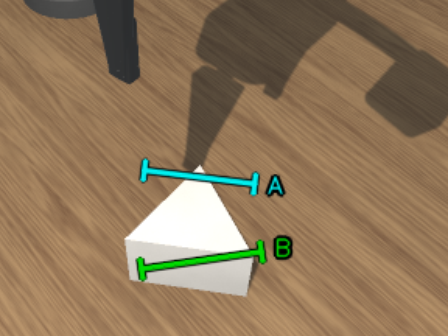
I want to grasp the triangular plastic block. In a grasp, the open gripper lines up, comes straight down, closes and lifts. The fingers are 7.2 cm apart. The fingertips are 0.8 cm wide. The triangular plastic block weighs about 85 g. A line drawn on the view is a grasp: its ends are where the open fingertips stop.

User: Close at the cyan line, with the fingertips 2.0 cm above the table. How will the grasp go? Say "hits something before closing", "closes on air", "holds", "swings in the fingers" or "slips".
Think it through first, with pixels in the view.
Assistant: Open fingertips: [144, 170] and [254, 183]
Way in: clear.
Between the pads: nothing. They close 0.7 cm to the side of it.
Answer: closes on air
